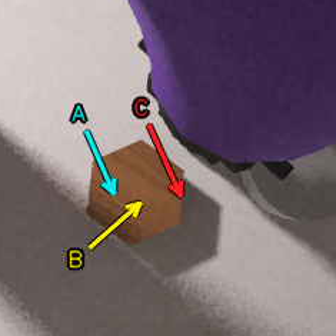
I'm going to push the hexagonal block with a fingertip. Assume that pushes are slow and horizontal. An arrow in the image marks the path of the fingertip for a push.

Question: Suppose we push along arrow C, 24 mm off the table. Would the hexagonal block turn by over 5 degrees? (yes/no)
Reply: yes
